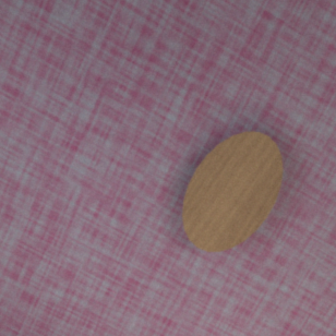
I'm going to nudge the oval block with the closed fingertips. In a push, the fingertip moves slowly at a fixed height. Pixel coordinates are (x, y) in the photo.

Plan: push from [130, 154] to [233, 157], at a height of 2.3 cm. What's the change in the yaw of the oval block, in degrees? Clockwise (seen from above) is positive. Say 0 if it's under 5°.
28
